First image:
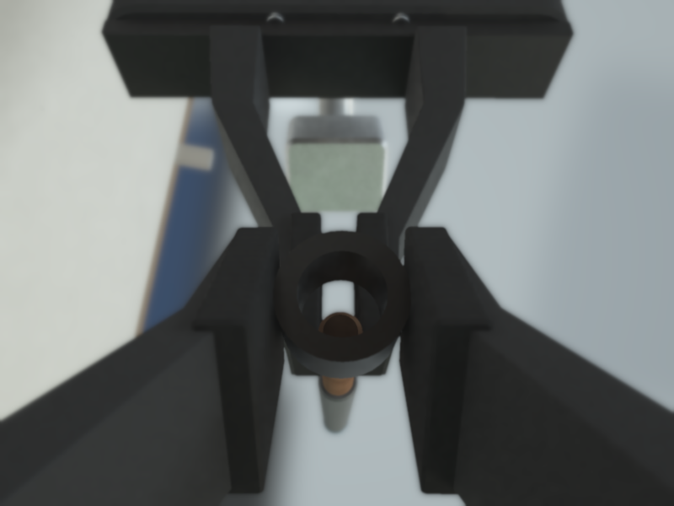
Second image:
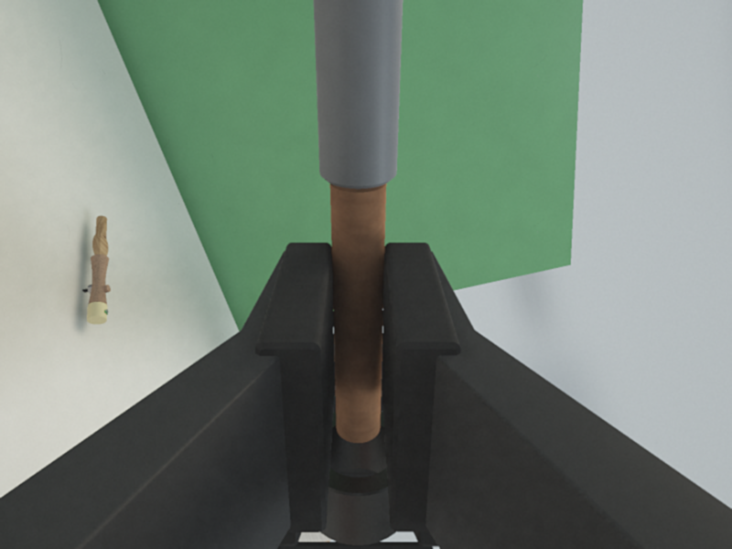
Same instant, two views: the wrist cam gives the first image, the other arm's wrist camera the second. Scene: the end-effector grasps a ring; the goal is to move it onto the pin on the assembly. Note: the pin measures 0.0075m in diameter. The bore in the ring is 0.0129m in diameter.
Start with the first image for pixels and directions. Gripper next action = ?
It's lined up and straight, so push it straight on.
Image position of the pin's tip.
(340, 331)
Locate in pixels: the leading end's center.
(340, 318)
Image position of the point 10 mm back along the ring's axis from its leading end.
(341, 298)
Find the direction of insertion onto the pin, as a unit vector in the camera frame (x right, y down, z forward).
[-0.01, 0.40, 0.92]
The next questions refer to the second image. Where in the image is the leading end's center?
(358, 446)
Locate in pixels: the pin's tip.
(358, 429)
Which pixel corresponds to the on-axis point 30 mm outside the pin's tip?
(358, 539)
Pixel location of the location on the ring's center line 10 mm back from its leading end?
(358, 486)
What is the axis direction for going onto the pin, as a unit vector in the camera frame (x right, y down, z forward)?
[0.01, -0.86, -0.51]
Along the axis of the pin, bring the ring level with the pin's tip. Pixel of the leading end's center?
(358, 437)
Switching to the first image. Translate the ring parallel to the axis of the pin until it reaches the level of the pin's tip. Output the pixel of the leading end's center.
(340, 321)
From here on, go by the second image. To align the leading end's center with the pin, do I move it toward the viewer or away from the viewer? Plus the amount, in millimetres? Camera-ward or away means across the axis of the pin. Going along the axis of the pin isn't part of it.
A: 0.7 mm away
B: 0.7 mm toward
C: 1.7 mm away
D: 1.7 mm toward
C
